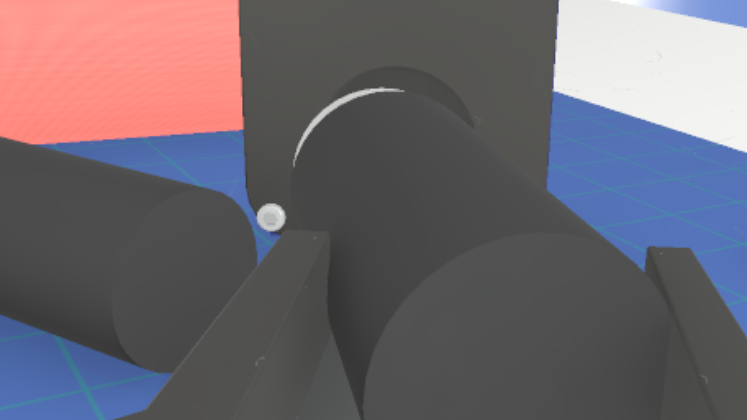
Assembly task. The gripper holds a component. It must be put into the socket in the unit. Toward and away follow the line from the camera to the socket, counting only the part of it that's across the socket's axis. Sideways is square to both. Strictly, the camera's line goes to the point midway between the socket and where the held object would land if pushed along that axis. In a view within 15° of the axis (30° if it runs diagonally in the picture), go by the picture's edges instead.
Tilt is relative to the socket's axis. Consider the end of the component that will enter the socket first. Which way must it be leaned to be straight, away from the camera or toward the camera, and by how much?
Toward the camera, 8°
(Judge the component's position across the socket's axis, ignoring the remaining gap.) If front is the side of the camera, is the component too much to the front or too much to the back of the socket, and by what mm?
Too much to the front, 3.3 mm.
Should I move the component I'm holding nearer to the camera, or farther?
I should move it farther.
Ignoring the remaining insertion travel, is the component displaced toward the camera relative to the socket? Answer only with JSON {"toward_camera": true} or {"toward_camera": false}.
{"toward_camera": true}
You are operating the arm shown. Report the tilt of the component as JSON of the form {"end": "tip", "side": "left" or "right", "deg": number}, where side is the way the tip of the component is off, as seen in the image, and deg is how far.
{"end": "tip", "side": "left", "deg": 15}
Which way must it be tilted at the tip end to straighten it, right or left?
right
